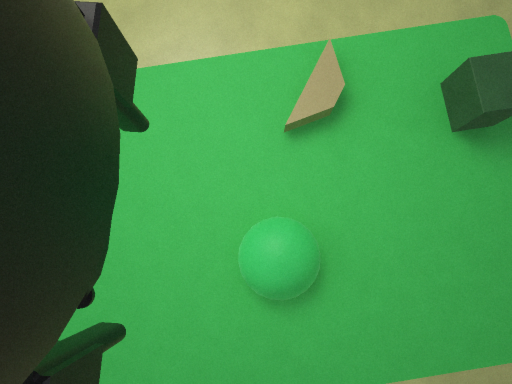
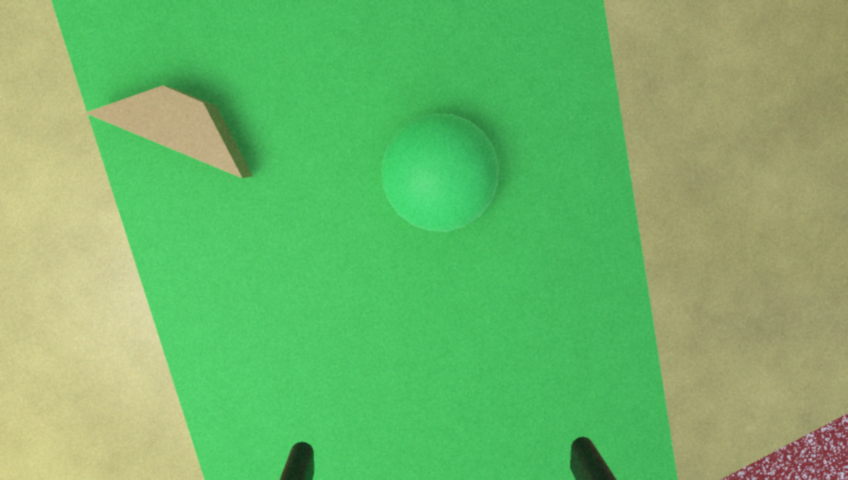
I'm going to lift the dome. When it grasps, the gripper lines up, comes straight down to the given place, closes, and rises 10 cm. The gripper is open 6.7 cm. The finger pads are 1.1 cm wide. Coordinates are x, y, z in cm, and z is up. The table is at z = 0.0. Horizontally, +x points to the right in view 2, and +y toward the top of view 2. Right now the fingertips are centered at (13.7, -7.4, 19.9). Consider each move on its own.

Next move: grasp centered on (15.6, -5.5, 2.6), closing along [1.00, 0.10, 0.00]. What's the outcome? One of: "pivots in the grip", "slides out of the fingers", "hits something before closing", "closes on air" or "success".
closes on air

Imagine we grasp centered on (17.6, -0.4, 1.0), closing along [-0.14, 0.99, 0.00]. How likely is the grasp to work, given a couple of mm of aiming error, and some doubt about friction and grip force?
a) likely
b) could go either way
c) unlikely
c
